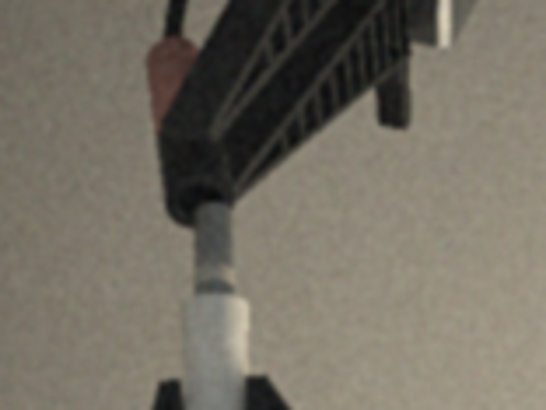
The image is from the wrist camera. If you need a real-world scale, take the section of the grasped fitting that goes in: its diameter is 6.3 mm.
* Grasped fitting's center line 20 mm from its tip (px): (214, 328)
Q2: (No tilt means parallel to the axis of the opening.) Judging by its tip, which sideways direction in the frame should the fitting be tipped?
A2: Left
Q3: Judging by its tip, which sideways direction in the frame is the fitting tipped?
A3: Right
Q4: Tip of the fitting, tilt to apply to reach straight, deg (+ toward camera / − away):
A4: -20°
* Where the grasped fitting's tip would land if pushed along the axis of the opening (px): (212, 203)
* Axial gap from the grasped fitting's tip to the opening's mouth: 2.3 mm
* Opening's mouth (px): (200, 202)
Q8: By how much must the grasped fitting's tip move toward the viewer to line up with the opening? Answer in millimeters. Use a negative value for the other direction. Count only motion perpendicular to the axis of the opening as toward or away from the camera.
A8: +0.7
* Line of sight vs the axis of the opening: 39°
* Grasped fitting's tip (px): (213, 212)
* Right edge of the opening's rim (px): (222, 198)
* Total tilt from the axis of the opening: 21°
